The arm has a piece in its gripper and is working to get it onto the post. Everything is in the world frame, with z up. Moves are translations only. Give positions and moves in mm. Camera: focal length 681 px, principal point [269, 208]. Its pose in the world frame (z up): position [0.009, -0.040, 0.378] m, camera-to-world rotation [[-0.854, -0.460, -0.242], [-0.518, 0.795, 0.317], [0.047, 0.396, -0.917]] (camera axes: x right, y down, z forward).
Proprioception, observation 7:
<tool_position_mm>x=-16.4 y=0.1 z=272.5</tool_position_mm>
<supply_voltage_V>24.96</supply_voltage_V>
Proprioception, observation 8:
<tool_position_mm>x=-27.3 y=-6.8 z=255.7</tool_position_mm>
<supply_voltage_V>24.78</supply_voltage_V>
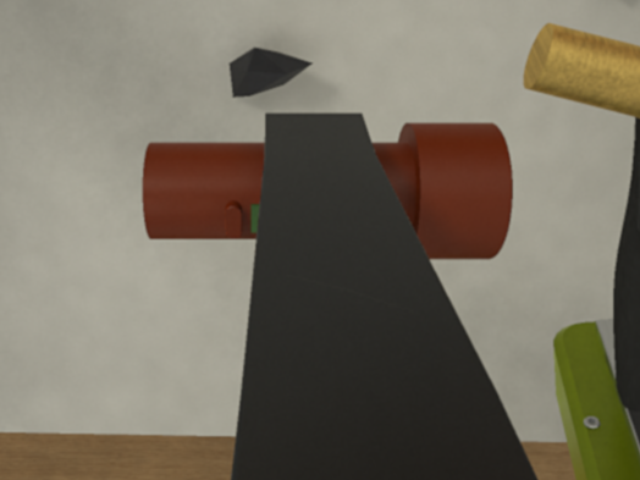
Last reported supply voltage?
24.78 V
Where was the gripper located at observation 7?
x=-16.4 y=0.1 z=272.5
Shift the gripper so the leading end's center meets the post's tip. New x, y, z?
x=-33.5 y=-33.1 z=225.1
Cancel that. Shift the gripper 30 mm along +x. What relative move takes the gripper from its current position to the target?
x=30.0 y=0.0 z=0.0
